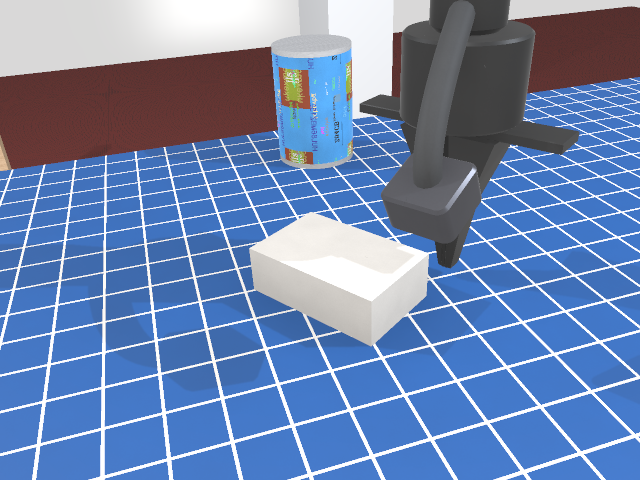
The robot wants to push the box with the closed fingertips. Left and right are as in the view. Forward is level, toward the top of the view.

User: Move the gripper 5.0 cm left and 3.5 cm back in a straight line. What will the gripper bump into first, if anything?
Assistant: The box
